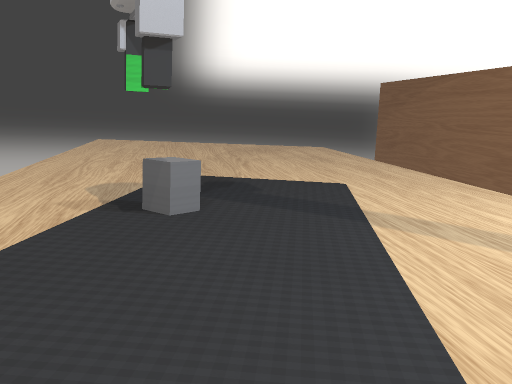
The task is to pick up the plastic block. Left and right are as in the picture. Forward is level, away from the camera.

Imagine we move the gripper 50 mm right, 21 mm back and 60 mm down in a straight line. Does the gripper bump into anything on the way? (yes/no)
no
